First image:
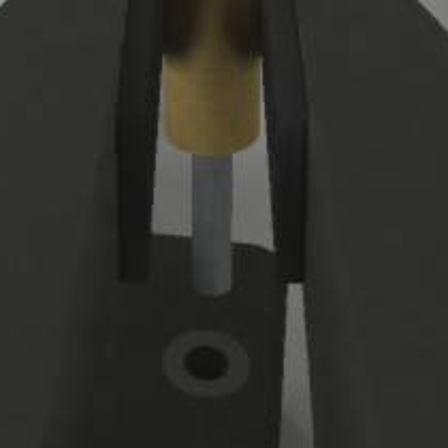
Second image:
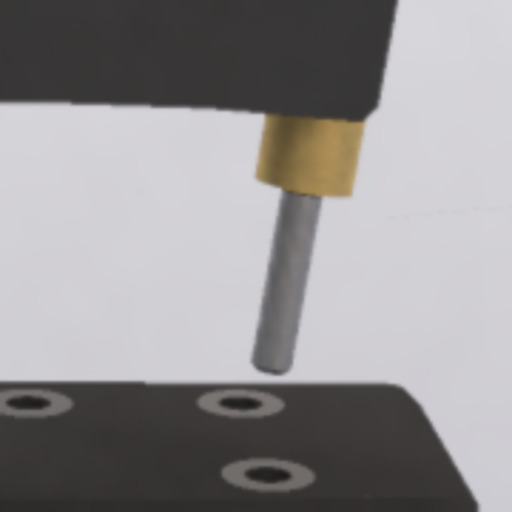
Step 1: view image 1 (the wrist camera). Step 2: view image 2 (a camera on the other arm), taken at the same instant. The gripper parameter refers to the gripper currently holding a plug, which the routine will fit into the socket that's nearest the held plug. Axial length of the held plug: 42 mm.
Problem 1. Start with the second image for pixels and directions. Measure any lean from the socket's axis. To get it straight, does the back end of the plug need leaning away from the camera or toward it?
Toward the camera
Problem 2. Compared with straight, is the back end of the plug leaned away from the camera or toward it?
Away from the camera
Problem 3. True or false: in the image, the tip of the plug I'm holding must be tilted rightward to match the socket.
True
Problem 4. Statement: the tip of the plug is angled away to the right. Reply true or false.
false
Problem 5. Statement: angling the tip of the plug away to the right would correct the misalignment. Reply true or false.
true
